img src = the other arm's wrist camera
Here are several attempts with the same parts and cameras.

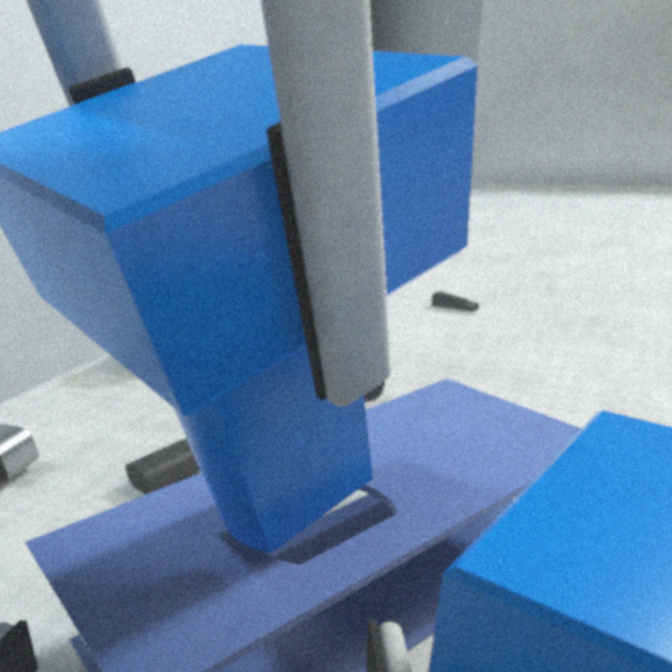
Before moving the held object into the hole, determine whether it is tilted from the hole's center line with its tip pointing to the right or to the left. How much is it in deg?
8 degrees right
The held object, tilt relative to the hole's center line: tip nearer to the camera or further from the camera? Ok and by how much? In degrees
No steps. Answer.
12 degrees further
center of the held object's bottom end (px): (296, 495)
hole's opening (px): (323, 517)

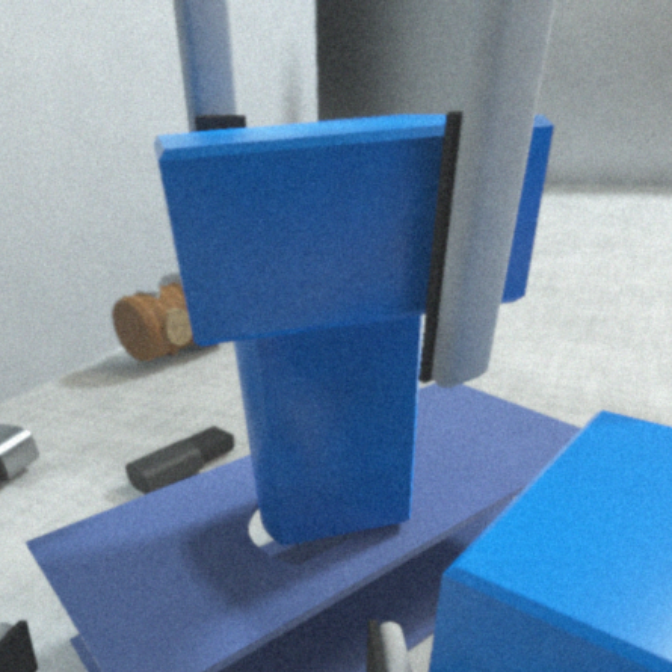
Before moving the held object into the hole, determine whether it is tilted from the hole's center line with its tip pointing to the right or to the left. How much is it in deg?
2 degrees right
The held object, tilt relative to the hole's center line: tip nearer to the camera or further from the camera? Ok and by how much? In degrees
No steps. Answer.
1 degree further
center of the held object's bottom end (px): (335, 511)
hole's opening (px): (323, 517)

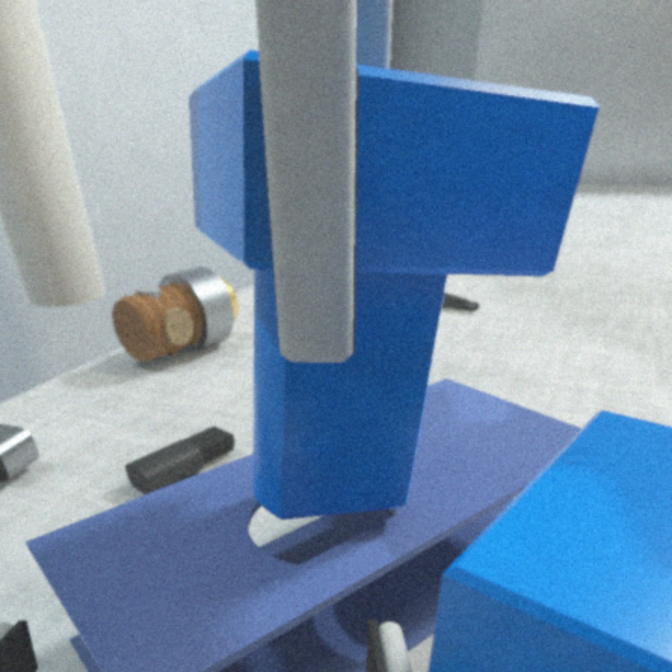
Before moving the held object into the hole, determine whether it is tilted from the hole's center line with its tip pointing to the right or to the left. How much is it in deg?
6 degrees left
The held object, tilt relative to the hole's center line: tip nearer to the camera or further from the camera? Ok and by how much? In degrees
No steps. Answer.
4 degrees nearer
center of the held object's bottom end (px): (329, 494)
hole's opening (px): (323, 517)

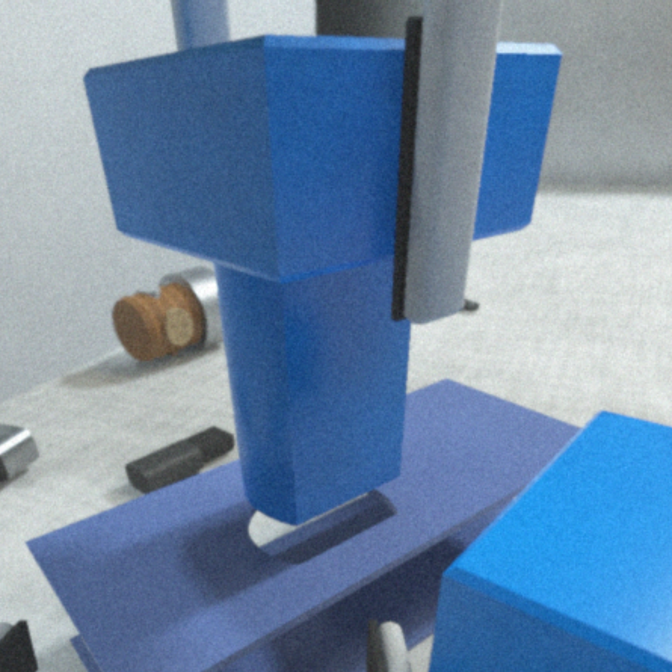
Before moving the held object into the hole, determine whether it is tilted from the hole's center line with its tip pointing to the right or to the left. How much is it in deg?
0 degrees
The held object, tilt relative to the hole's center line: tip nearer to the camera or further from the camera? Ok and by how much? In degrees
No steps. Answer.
0 degrees
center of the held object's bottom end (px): (322, 484)
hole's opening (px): (323, 517)
